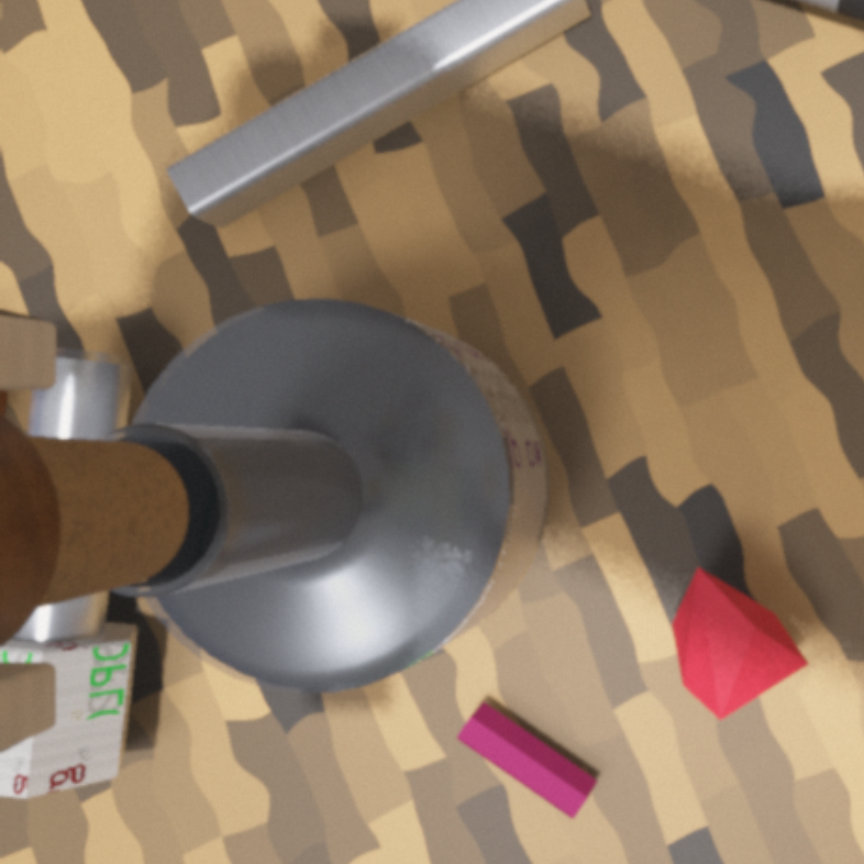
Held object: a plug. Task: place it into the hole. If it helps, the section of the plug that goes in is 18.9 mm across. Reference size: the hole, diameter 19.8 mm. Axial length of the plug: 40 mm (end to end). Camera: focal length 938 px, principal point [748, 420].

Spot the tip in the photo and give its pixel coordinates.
[116, 513]

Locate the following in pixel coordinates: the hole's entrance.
[143, 510]

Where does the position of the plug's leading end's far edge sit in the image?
[45, 520]

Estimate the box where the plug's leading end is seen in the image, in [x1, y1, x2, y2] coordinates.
[45, 441, 187, 585]

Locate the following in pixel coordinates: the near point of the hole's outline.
[219, 503]

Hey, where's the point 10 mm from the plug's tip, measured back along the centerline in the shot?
[54, 519]

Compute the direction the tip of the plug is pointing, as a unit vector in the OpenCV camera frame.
[0.01, 0.03, 1.00]

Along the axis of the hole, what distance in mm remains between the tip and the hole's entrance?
7 mm

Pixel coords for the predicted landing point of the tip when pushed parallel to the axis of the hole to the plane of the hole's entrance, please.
[153, 510]

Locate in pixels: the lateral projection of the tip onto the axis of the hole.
[106, 514]

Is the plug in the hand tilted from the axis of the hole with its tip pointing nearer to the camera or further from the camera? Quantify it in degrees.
0°

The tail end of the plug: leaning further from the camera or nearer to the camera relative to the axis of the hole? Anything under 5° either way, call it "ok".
ok

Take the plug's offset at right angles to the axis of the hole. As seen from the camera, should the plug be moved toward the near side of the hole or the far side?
far

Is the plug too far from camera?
No
